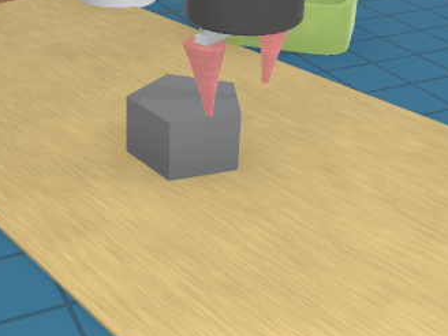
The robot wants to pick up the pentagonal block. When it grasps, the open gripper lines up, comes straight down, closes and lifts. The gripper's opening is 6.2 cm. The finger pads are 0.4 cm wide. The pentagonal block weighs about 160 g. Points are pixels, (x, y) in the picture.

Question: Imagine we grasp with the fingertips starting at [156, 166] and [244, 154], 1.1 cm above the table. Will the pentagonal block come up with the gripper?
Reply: Yes
